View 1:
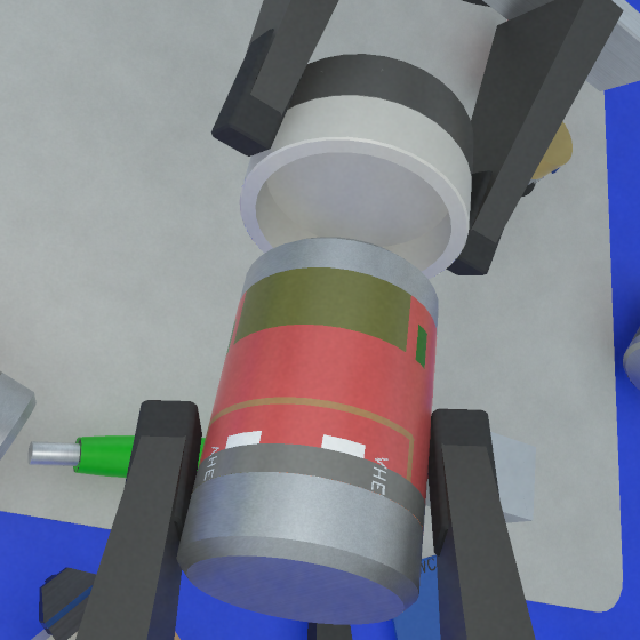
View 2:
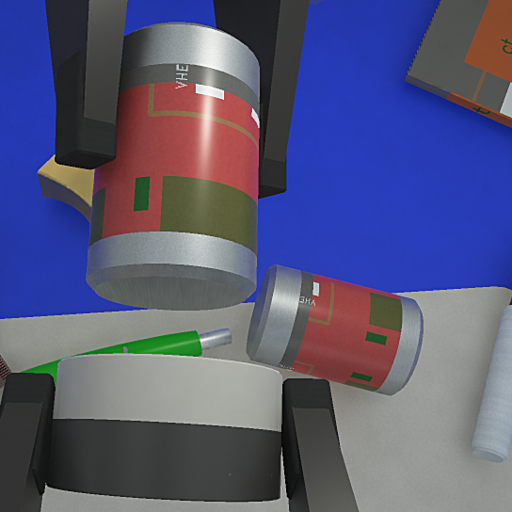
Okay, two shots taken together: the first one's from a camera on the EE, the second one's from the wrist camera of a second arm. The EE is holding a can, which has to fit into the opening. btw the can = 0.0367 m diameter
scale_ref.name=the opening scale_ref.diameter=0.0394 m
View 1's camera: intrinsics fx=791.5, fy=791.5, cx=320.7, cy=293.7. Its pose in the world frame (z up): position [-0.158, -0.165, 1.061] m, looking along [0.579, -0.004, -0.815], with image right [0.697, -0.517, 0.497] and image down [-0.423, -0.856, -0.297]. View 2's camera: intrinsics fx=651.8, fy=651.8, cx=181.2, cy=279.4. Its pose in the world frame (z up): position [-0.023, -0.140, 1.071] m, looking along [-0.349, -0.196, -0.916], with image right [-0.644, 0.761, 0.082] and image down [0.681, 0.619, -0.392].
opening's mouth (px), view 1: (352, 224)
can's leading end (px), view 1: (341, 292)
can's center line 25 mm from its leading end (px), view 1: (323, 409)
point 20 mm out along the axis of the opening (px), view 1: (337, 305)
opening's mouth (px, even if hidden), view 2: (170, 369)
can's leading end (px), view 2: (170, 295)
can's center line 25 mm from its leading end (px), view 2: (176, 187)
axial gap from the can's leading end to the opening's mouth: 0.0161 m
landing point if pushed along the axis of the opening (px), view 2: (166, 370)
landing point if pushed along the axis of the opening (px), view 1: (352, 228)
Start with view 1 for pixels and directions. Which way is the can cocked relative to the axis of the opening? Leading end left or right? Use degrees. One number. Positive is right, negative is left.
-1
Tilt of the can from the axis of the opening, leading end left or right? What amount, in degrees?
1° left
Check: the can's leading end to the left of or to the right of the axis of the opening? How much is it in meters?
0.0003 m right
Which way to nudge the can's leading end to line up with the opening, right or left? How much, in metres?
0.0003 m left
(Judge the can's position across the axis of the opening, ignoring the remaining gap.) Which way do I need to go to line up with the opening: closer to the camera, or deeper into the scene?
Closer to the camera.
